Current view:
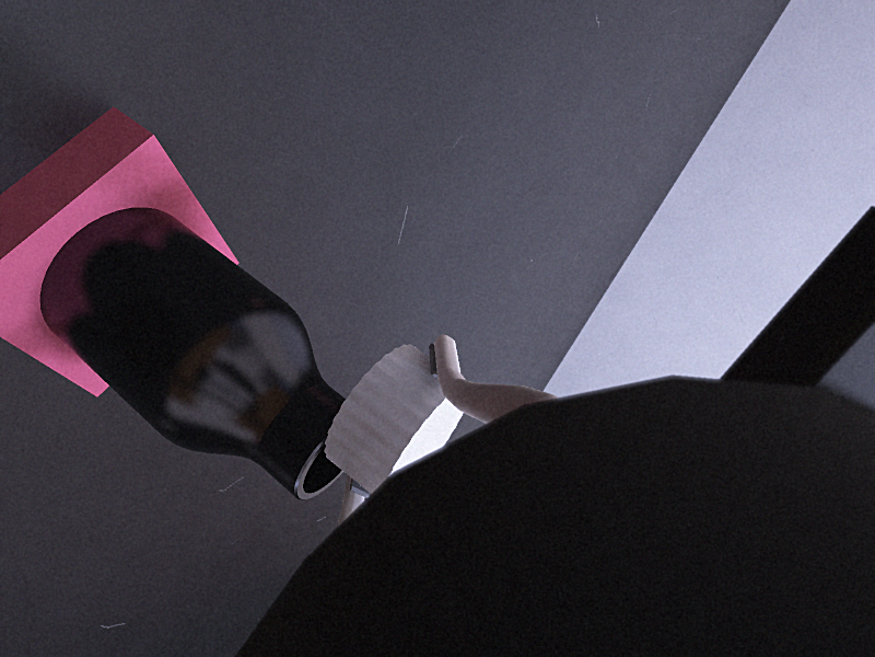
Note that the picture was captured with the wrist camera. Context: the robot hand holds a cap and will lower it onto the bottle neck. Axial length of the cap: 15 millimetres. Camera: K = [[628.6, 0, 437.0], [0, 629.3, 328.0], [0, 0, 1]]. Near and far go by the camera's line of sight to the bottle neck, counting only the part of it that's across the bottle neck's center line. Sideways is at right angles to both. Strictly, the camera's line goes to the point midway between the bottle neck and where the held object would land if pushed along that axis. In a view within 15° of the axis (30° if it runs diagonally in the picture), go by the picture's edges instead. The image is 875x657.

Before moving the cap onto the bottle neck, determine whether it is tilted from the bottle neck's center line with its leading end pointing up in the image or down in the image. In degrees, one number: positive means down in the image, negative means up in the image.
1.0

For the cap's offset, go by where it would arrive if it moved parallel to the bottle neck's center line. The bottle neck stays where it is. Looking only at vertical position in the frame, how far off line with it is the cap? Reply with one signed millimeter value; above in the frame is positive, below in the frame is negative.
+14.0 mm

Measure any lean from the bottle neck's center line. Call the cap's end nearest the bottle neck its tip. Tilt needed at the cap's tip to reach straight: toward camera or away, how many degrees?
Away, 1.8°

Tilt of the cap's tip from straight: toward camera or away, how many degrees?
Toward, 1.8°
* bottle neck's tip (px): x=334, y=458
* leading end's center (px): x=373, y=402
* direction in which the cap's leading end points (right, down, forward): [-0.79, -0.54, 0.30]
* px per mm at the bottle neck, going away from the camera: 1.6

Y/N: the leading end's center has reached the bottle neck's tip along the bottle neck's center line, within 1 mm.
yes
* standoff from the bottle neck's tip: 0.7 mm
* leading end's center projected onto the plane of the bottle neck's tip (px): x=370, y=400
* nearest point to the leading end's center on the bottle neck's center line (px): x=337, y=460
